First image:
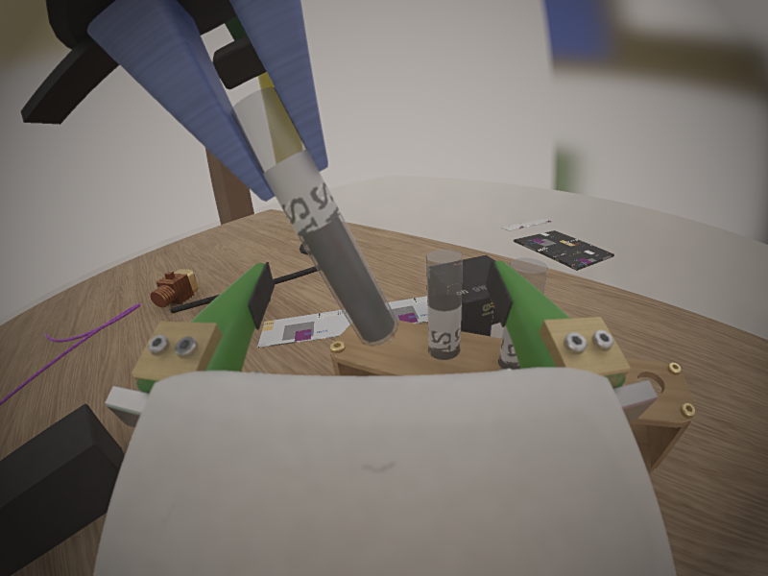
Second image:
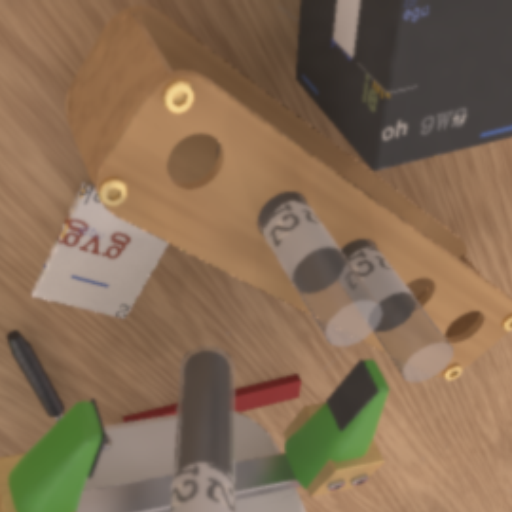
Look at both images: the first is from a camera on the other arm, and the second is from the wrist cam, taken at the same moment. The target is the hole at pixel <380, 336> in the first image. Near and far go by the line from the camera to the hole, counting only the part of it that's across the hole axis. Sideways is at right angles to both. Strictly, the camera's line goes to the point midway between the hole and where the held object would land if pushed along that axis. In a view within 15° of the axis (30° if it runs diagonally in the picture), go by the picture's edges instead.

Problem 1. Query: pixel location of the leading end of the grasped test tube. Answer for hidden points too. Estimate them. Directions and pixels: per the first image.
(380, 333)

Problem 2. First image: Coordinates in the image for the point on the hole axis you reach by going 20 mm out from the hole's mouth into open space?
(375, 298)

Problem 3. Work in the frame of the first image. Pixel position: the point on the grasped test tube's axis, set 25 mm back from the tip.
(342, 265)

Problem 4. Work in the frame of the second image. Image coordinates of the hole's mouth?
(195, 162)

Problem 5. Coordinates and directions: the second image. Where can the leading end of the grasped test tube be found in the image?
(207, 364)

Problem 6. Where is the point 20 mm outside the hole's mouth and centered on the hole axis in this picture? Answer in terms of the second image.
(223, 211)

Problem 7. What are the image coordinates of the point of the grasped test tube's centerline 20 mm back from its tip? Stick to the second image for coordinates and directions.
(205, 422)

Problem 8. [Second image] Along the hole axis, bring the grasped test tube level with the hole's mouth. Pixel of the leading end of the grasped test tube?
(175, 293)

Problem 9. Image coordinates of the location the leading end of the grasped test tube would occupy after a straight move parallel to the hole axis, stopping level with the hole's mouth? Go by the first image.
(388, 395)

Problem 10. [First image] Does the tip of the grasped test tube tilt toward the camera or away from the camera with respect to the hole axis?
toward

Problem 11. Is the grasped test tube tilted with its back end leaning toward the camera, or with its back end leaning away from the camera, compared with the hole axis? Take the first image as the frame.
away

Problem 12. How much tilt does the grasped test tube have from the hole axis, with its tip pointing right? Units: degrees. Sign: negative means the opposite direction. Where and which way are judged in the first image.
20

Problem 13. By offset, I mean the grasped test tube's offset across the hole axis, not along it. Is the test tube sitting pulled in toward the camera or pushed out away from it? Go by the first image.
Pulled in toward the camera, 37 mm.

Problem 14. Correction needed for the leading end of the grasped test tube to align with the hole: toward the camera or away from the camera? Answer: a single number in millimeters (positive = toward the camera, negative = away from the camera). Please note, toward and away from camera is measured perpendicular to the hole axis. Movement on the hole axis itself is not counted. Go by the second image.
32

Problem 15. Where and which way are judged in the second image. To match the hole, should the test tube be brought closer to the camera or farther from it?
Closer
